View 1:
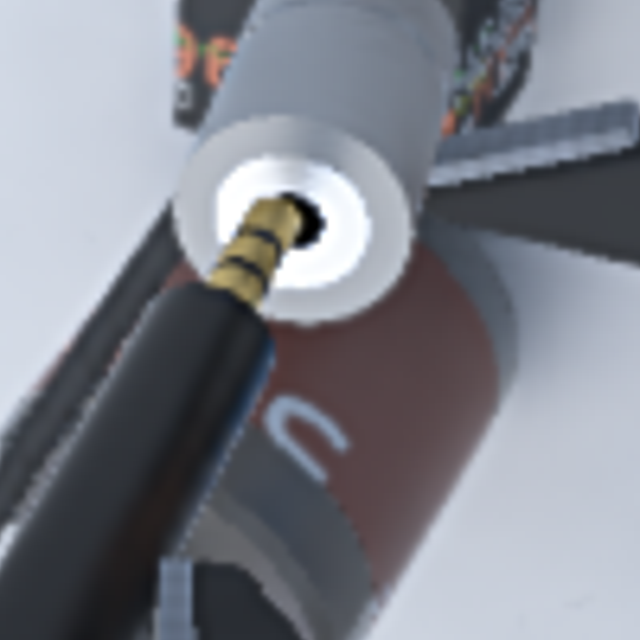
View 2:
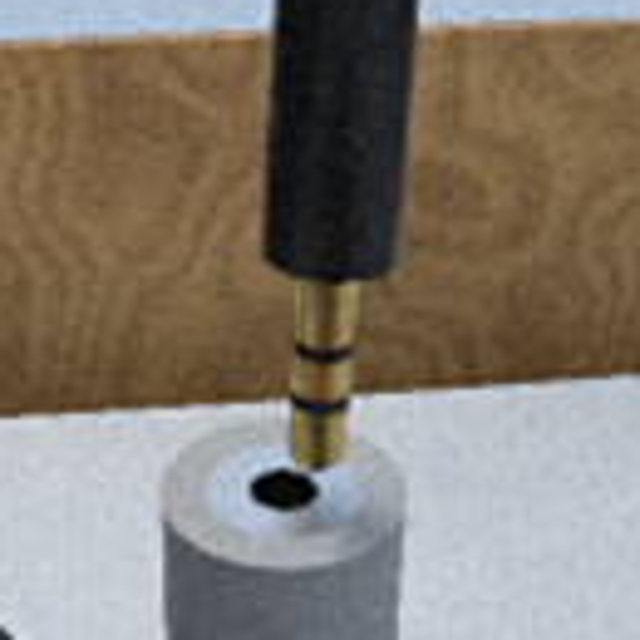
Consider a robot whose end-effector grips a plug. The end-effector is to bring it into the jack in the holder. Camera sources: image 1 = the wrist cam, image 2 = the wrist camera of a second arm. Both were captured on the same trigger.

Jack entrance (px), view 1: (291, 221)
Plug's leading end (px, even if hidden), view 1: (274, 215)
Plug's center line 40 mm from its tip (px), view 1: (51, 631)
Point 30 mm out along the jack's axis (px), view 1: (181, 521)
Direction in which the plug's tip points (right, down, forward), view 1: [0.35, -0.40, 0.85]
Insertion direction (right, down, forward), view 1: [0.28, -0.41, 0.87]
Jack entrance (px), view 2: (283, 490)
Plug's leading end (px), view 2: (315, 460)
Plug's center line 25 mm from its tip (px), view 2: (341, 71)
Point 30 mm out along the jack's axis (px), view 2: (293, 35)
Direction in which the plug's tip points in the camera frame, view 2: [-0.05, 0.91, 0.42]
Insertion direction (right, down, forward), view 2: [-0.02, 0.88, 0.48]
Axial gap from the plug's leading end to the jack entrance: 0.0022 m
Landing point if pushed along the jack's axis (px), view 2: (314, 490)
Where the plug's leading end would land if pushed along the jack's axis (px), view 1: (281, 196)

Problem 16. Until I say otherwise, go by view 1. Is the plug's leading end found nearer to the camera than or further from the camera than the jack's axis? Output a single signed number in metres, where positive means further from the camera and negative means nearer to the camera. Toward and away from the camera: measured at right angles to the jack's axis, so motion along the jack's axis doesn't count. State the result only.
-0.0015

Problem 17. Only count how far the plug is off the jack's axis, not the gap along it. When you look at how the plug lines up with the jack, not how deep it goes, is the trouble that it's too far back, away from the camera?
No

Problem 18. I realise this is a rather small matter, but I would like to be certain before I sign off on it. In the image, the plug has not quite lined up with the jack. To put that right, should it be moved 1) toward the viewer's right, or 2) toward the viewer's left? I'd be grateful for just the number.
1

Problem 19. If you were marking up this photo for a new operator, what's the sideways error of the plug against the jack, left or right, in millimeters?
Left, 1.1 mm

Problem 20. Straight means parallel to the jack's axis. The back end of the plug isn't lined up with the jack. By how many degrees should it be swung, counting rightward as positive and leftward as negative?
+4°

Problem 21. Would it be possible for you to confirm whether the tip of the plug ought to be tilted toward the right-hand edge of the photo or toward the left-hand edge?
It ought to be tilted toward the left-hand edge.

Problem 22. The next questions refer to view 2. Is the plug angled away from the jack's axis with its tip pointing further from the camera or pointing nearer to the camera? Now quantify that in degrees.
Nearer, 4°

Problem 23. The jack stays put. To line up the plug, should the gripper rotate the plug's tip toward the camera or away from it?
Rotate the tip 4° away from the camera.
